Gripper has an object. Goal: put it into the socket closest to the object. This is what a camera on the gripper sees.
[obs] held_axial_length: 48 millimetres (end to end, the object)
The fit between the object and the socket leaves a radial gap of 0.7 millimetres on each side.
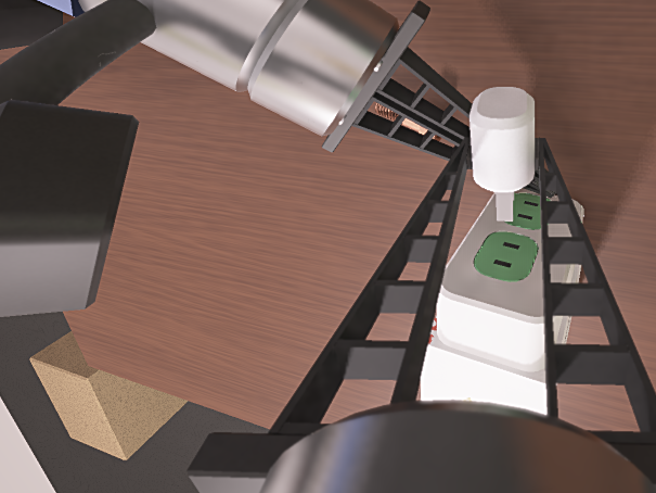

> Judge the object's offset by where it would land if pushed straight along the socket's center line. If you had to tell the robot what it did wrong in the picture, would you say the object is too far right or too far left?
I'd say it's too far left.
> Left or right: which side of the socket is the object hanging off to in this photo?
left
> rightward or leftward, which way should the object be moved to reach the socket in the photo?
rightward
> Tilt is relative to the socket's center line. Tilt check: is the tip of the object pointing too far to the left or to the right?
right
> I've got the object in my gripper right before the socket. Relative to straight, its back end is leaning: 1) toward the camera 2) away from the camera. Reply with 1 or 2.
1
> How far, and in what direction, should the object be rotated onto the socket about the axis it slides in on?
15 degrees clockwise
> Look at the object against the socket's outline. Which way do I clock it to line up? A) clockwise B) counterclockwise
A
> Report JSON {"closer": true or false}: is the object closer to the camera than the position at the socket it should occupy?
{"closer": true}
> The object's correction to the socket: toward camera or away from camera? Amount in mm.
Away from camera, 9.2 mm.
